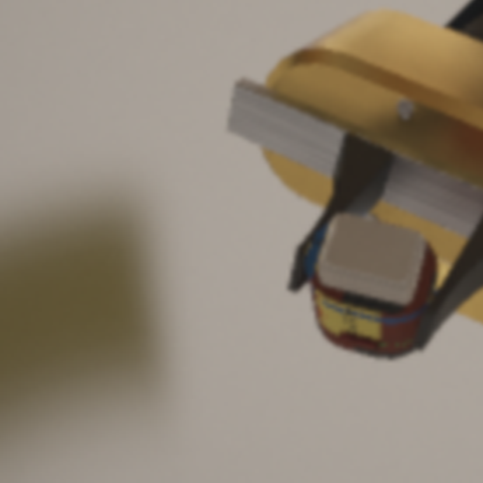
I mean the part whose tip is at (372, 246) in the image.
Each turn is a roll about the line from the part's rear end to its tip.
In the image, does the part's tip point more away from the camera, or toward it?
toward
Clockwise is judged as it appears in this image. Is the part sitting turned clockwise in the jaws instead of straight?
no
